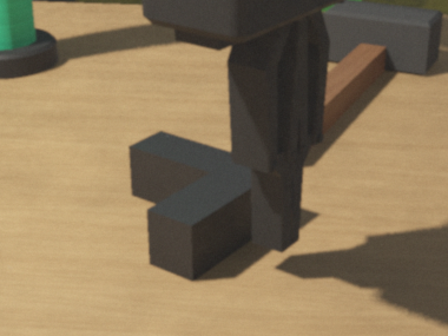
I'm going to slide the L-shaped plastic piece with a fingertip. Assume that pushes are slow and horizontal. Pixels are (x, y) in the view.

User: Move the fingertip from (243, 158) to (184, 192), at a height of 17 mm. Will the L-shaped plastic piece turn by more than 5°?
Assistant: Yes
